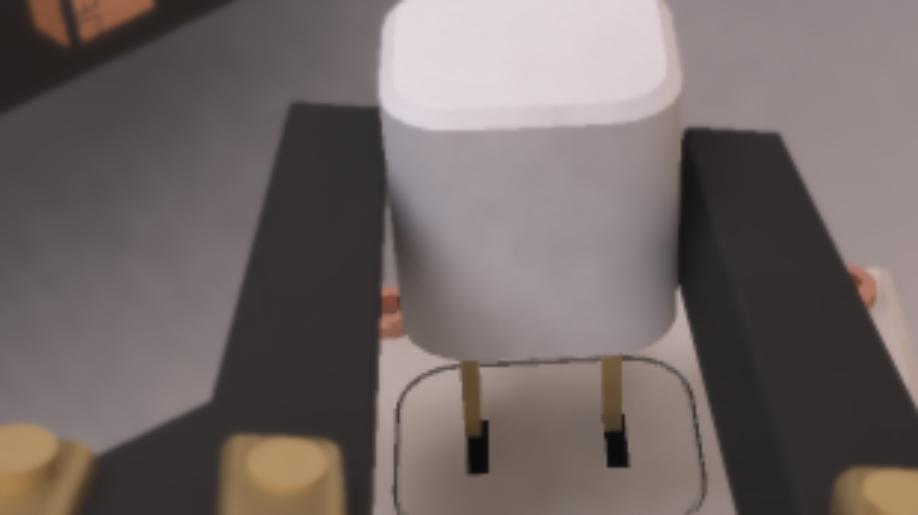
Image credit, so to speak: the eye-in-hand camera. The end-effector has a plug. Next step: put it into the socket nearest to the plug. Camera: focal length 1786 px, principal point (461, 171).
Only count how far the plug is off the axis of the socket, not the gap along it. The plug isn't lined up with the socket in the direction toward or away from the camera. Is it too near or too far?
Too far
